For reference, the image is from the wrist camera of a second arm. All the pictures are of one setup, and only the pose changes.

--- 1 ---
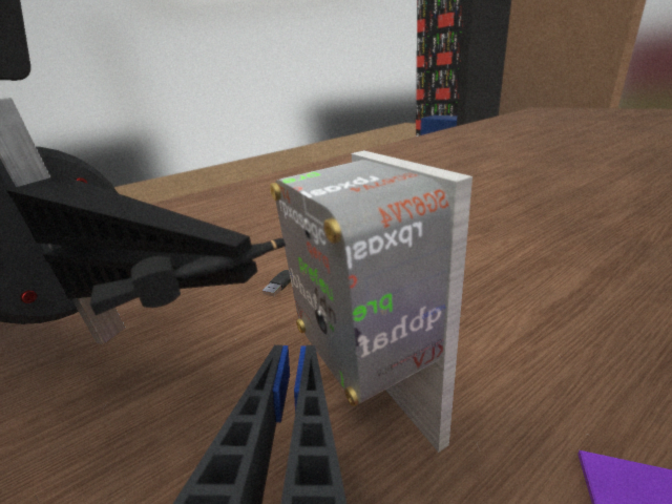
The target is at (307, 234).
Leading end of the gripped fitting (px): (283, 242)
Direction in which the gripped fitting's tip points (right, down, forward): [0.88, -0.30, 0.38]

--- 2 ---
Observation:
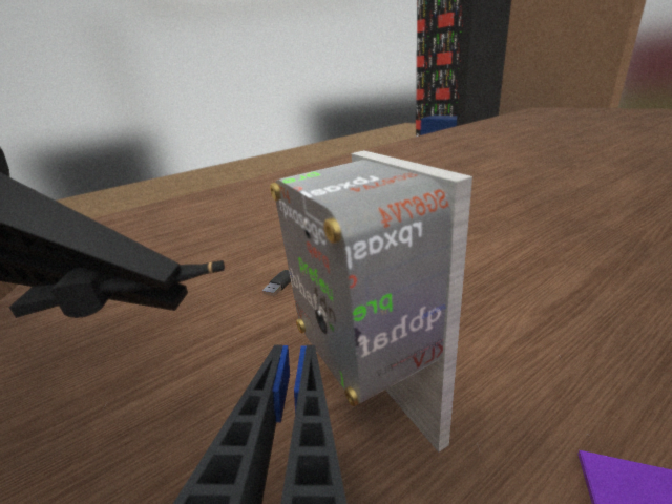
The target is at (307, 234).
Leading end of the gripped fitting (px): (223, 265)
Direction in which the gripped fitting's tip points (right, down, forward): [0.97, -0.18, 0.14]

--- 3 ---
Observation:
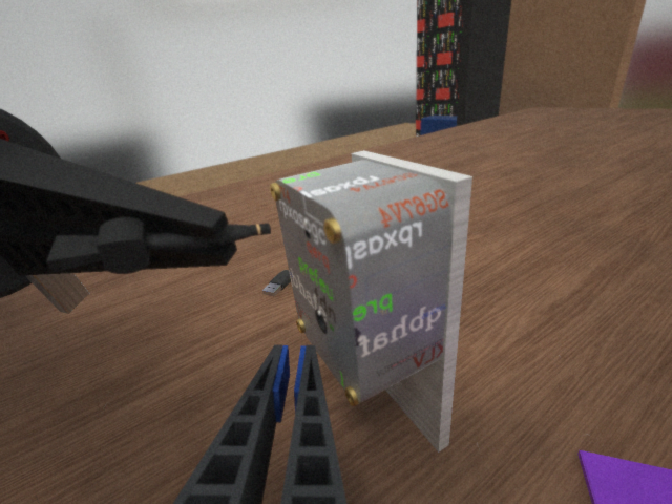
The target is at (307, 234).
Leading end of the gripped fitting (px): (269, 228)
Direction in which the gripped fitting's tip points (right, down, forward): [0.92, -0.14, 0.36]

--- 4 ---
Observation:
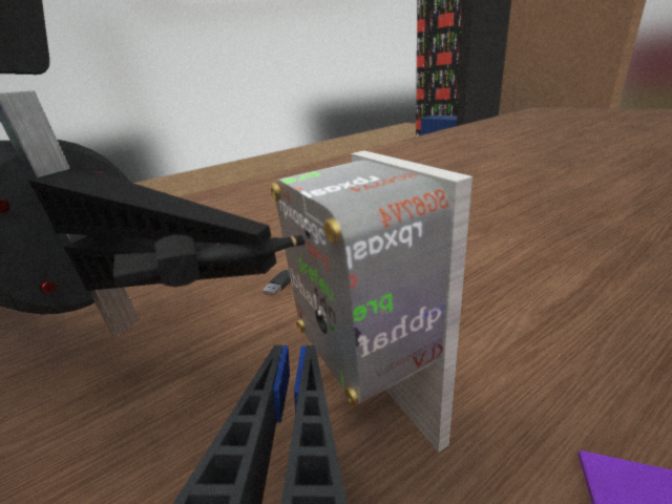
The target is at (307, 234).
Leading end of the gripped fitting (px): (302, 240)
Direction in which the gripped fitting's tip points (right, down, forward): [0.90, -0.17, 0.41]

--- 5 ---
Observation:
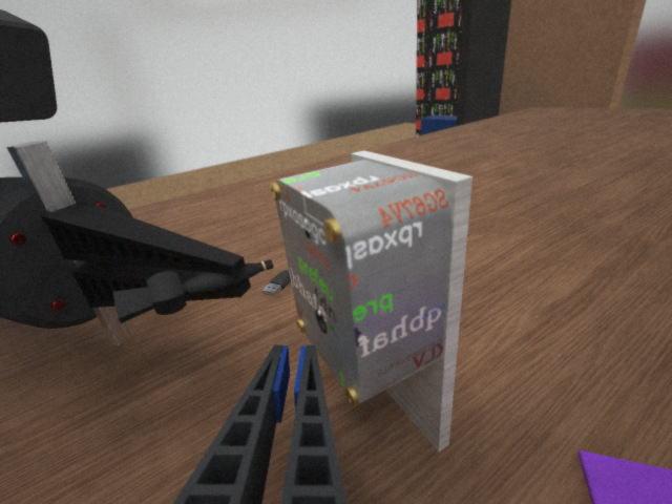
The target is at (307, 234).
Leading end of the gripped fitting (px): (271, 263)
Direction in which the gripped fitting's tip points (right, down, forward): [0.87, -0.25, 0.43]

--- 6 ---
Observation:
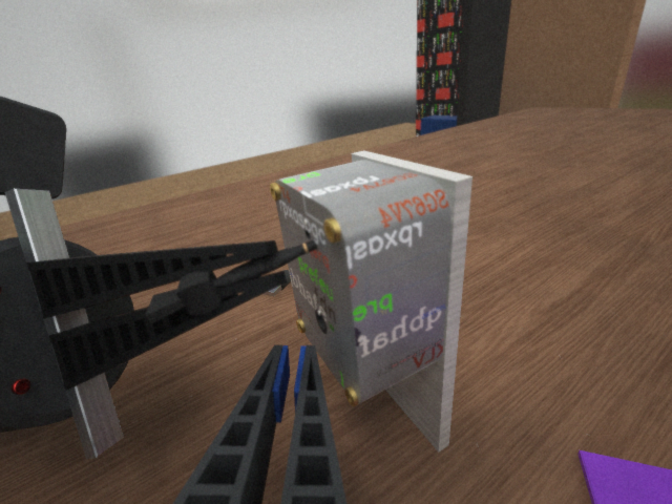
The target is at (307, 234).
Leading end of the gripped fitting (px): (316, 244)
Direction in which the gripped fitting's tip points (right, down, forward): [0.93, -0.37, 0.07]

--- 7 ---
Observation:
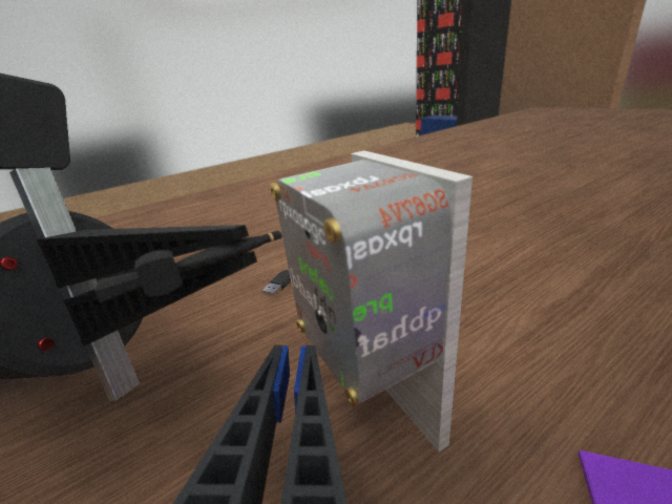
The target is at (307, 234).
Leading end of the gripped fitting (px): (279, 234)
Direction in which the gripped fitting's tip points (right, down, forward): [0.85, -0.31, 0.42]

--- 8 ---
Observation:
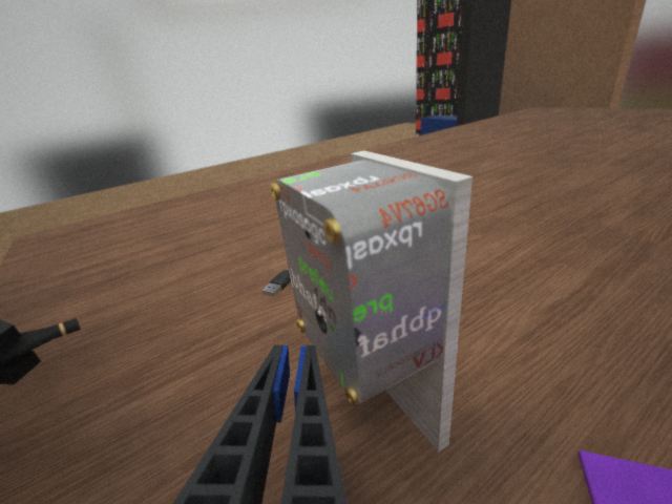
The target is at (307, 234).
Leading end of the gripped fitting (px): (78, 323)
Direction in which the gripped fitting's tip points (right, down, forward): [0.72, -0.28, 0.63]
